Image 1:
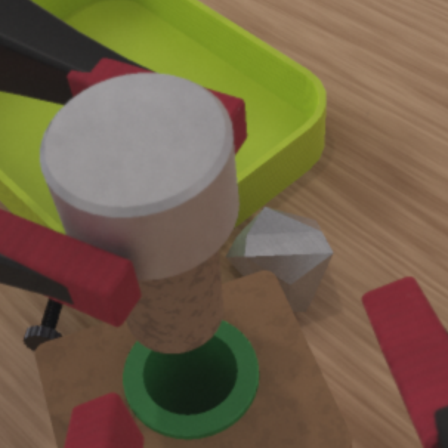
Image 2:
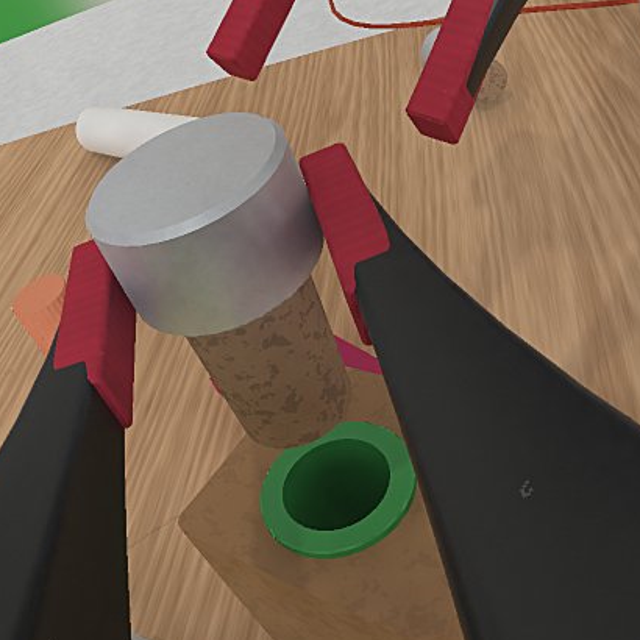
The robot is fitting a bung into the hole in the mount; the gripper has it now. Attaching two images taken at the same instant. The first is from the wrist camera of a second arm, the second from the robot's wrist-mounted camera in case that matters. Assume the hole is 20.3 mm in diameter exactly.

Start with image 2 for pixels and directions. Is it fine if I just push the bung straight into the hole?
Yes. It's lined up and straight, so guide it straight in.
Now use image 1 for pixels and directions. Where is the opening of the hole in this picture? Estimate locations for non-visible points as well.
(190, 371)
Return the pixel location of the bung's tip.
(174, 310)
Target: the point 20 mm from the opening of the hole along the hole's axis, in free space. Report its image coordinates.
(178, 322)
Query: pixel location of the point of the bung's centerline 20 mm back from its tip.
(160, 247)
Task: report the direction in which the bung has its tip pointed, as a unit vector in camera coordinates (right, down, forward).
[0.11, 0.54, 0.84]
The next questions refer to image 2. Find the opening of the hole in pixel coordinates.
(335, 483)
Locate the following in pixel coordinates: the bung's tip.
(296, 402)
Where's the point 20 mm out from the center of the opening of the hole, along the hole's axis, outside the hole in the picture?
(303, 417)
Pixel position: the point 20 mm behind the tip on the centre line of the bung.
(253, 315)
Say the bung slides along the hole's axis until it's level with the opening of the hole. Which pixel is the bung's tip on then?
(336, 483)
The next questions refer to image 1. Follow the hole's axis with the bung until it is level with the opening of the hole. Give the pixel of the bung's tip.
(188, 371)
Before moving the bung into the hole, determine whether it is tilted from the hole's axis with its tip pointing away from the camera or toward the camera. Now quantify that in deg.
0.0 degrees
